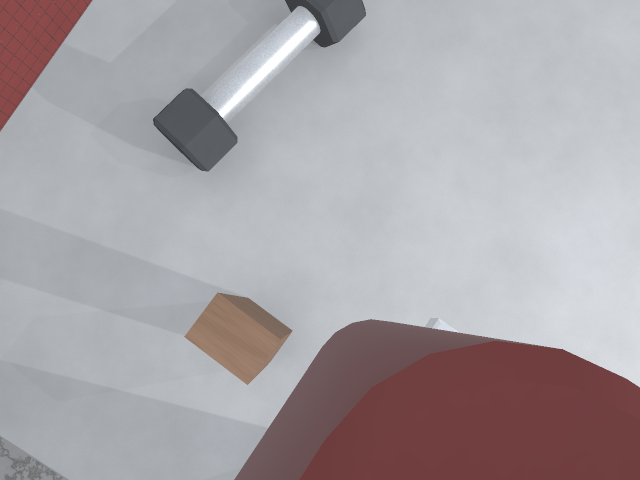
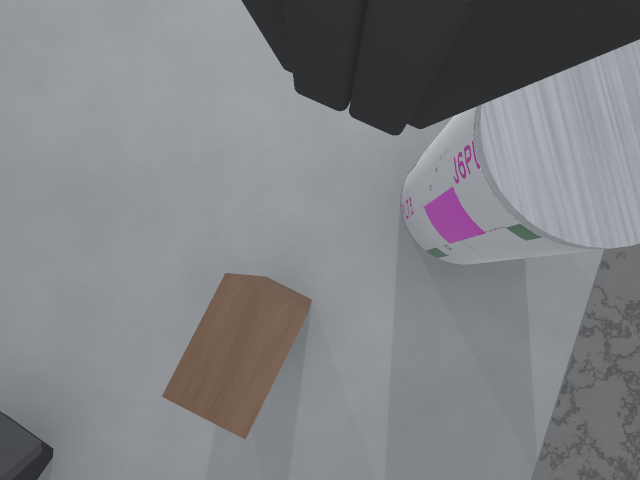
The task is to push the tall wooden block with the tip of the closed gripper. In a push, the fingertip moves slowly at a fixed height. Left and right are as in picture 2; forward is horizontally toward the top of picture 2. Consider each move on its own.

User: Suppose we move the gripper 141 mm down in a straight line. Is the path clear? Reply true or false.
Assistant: true

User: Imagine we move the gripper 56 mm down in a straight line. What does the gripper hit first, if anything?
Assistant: Nothing

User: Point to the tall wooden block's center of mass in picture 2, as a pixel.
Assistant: (258, 333)
